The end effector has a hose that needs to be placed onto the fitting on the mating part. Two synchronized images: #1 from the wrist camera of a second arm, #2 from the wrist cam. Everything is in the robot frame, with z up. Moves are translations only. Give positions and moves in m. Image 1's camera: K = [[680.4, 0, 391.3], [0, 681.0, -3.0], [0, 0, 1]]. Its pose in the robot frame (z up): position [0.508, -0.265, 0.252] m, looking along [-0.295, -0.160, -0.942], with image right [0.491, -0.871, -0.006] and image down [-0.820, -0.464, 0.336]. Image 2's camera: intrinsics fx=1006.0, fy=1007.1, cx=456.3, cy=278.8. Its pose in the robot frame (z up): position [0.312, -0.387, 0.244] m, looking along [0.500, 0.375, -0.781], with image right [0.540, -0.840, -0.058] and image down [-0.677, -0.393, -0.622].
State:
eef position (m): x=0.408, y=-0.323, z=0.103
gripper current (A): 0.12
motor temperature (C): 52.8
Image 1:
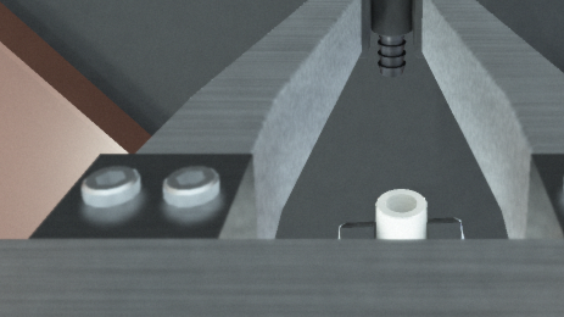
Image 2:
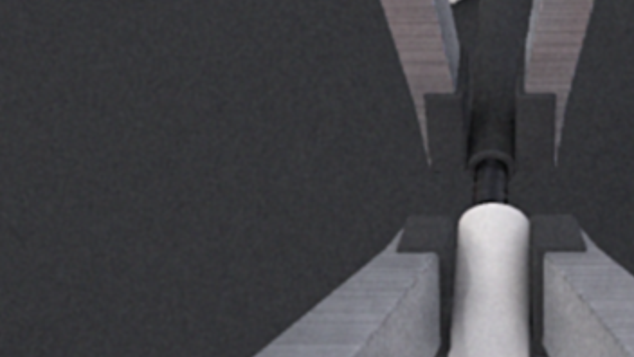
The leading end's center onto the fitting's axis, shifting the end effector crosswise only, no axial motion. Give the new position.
x=0.406, y=-0.321, z=0.081
